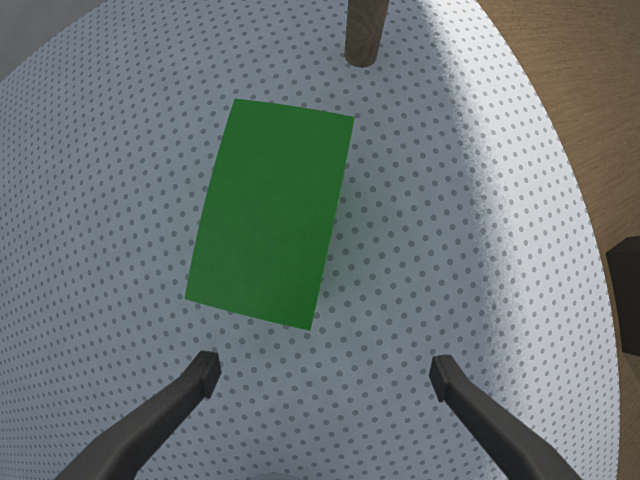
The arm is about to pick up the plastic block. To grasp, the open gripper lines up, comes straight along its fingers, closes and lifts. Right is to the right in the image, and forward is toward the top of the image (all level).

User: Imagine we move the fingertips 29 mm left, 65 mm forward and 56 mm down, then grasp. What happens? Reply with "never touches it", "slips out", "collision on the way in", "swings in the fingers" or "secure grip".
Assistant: secure grip

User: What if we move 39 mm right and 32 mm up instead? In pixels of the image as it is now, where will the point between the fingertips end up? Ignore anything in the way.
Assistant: [468, 396]

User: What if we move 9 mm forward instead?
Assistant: [325, 344]

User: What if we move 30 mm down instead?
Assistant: [325, 346]
